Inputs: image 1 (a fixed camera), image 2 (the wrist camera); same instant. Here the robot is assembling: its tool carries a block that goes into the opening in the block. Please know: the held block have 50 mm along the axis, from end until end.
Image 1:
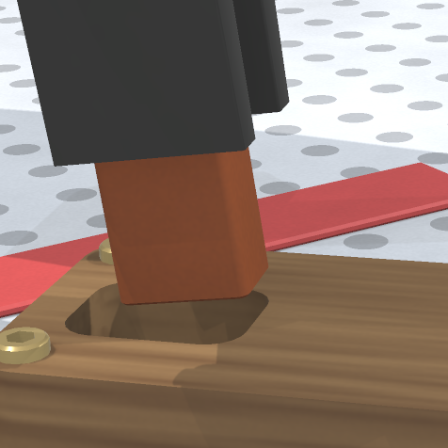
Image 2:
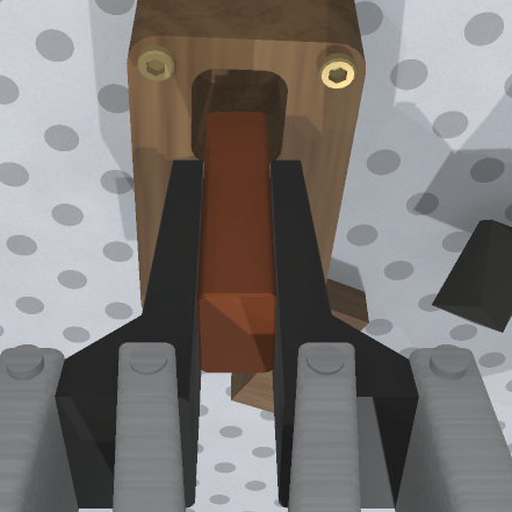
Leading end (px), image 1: [195, 286]
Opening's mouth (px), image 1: [168, 311]
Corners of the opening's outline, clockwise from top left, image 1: [52, 332], [108, 279], [278, 291], [234, 347]
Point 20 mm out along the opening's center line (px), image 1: [158, 161]
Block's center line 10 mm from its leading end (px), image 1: [182, 211]
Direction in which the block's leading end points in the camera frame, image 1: [0.15, 0.95, 0.28]
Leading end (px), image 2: [236, 148]
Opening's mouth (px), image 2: [238, 120]
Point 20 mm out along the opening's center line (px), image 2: [237, 190]
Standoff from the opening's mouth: 3.7 mm
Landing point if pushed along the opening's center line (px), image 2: [236, 135]
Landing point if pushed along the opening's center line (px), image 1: [197, 313]

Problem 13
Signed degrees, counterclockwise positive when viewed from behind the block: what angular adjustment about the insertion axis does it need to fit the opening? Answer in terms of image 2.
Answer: -3

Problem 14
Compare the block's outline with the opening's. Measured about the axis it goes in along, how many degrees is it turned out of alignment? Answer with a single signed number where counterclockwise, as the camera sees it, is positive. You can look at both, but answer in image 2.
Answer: +3 degrees

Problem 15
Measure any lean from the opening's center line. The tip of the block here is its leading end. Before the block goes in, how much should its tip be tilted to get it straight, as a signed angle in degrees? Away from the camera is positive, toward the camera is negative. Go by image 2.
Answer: -7°

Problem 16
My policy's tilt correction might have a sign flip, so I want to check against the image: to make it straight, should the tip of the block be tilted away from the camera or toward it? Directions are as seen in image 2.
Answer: The tip should be tilted toward the camera.

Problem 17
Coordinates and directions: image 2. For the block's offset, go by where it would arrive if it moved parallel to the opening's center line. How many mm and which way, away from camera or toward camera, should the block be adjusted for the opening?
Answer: 4.0 mm toward the camera.

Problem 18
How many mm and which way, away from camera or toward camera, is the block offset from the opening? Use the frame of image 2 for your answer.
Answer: 4.0 mm away from the camera.

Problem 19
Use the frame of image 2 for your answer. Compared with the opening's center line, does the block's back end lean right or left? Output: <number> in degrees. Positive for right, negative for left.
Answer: 0
